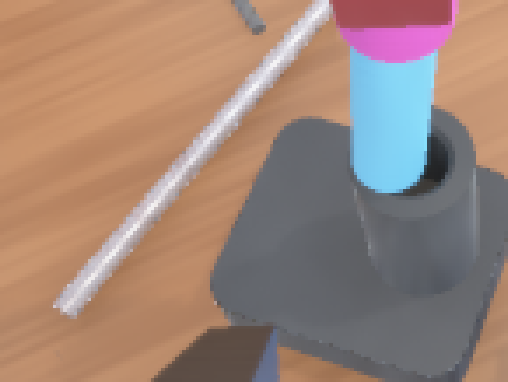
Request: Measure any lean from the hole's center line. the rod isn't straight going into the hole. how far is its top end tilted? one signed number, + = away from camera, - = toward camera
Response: -2°
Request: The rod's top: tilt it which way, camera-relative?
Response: Away from the camera.
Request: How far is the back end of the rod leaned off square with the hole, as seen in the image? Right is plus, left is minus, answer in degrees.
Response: 5°
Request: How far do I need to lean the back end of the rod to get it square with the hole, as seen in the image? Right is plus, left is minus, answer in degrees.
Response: -5°
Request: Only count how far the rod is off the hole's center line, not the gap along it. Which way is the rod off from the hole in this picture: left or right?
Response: left
